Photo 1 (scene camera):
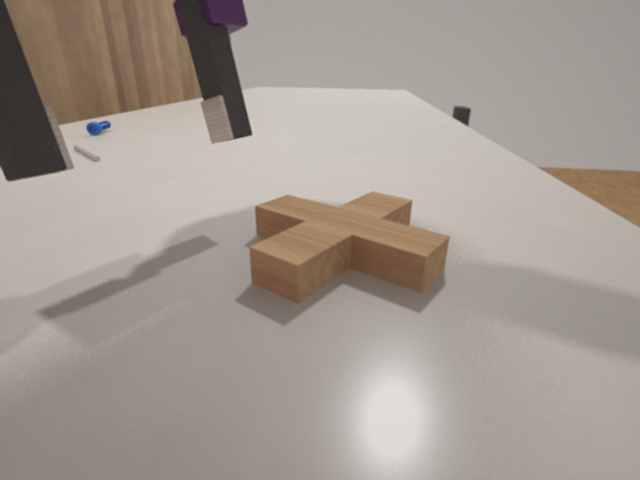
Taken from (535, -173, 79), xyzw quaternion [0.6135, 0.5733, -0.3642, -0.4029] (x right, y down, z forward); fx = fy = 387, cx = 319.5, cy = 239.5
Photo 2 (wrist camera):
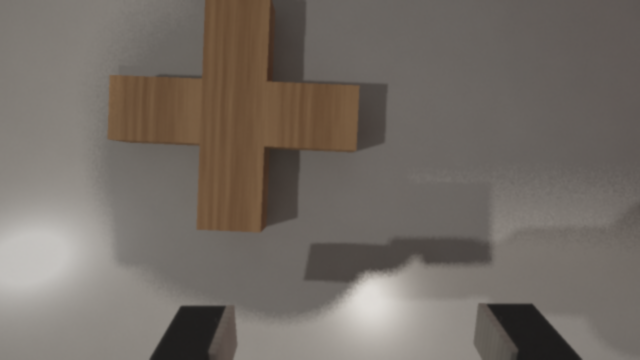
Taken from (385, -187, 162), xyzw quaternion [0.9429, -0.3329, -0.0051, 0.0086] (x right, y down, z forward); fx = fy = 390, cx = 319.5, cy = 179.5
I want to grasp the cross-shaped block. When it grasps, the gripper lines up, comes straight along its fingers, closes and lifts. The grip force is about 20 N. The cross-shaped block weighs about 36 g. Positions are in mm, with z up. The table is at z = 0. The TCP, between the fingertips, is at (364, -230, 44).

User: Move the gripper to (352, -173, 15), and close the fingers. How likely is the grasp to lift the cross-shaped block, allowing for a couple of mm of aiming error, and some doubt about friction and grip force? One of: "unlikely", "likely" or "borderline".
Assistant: borderline

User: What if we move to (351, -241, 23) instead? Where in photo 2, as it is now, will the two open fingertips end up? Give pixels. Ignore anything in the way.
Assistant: (241, 350) and (444, 349)
